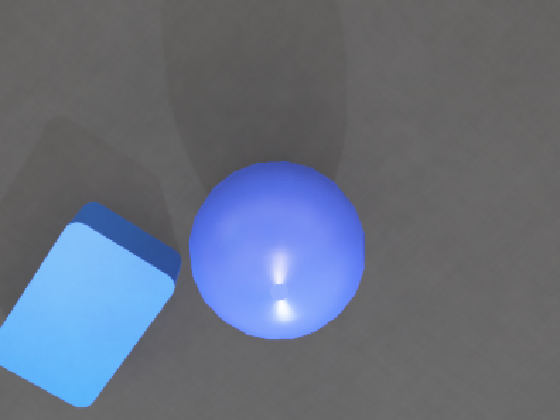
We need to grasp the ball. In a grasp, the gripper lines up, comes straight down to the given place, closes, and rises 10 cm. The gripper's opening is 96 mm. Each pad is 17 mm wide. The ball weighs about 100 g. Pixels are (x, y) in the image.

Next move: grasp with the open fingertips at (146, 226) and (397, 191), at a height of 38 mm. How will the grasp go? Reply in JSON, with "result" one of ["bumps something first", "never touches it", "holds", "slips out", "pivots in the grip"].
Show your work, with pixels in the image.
Way in: clear.
The fingers overlap it by 28 mm from their tips.
Width at the pads: 63 mm
Once gripped, the pads press on it about 20° from head-on.
Weight: about 100 g
Center of mass: (276, 248), 19 mm horizontally from the middle of where it's gripped
The pads can hold that.
Answer: {"result": "holds"}
